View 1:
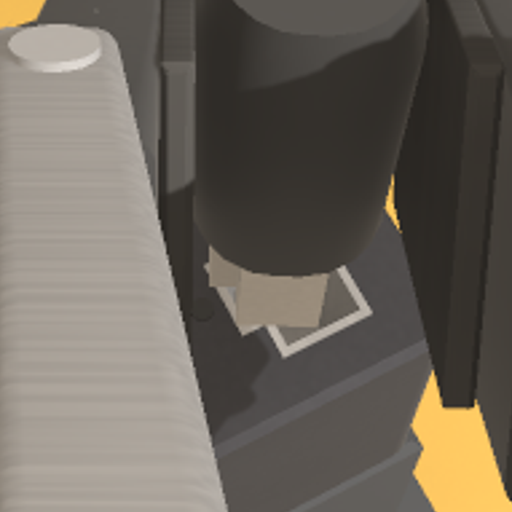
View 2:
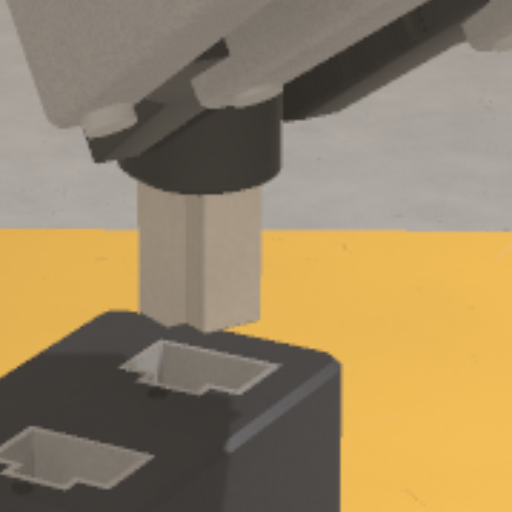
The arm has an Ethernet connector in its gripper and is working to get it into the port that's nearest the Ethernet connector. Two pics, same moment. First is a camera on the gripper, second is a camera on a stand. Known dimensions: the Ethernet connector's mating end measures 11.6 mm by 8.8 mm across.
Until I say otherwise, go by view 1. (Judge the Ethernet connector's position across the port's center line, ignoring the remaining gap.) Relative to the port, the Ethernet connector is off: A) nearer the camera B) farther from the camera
A
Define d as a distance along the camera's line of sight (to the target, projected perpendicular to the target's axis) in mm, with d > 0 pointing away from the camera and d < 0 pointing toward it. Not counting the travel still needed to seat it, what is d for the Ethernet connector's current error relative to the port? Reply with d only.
-3
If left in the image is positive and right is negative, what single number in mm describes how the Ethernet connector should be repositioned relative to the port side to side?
-1 mm
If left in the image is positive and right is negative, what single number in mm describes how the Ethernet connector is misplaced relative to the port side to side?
+1 mm
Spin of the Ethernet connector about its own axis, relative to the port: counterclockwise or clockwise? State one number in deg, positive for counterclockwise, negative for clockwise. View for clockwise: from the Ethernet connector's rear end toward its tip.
-27
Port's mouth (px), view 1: [289, 268]
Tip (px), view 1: [275, 260]
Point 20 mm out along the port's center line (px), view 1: [305, 164]
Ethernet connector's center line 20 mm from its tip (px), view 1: [289, 149]
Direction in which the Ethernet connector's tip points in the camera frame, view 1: [-0.01, 0.57, 0.82]
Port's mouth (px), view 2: [199, 366]
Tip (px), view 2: [199, 310]
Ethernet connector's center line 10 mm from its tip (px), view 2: [198, 216]
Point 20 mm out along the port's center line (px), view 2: [198, 182]
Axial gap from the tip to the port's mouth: 7 mm
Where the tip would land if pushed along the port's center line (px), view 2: [199, 378]
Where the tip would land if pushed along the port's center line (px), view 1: [270, 295]
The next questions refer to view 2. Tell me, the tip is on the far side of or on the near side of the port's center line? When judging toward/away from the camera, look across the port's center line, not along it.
Near side
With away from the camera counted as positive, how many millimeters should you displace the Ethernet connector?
3 mm
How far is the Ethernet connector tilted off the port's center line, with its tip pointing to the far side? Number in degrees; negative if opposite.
0
